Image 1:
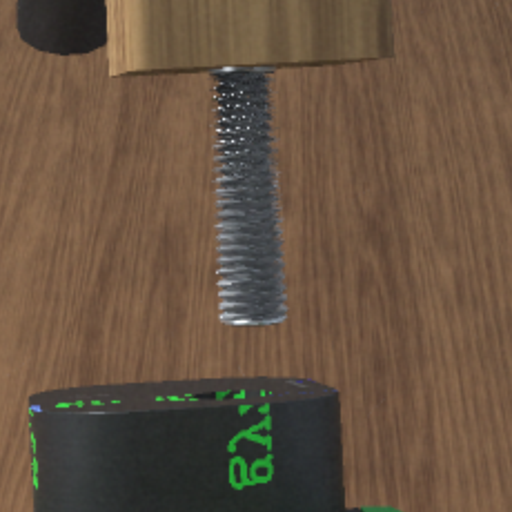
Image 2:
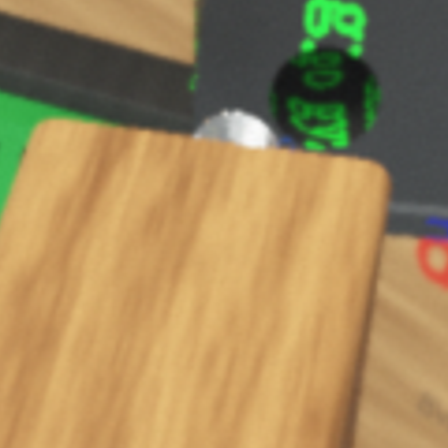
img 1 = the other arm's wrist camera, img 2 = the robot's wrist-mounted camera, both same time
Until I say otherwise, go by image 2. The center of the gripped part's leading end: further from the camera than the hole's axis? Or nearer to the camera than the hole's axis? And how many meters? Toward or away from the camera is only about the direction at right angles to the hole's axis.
Further, 0.0006 m
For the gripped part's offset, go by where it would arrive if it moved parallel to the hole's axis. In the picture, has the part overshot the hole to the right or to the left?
It has overshot to the left.
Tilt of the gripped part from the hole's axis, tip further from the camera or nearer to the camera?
Further
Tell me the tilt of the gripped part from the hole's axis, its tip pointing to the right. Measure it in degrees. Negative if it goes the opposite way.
6
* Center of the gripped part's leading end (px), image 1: [253, 321]
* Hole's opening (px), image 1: [230, 394]
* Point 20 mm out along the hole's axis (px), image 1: [218, 170]
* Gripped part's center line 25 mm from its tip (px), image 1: [240, 23]
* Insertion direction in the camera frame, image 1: [0.05, 1.00, -0.01]
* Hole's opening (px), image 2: [324, 98]
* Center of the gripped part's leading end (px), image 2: [234, 153]
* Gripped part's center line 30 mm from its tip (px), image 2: [176, 371]
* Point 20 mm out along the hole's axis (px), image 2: [333, 236]
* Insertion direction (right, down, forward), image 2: [0.04, -0.56, 0.83]
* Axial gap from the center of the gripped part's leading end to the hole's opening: 0.0067 m
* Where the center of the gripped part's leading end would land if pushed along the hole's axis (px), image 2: [234, 109]
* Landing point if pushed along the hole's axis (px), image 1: [257, 399]
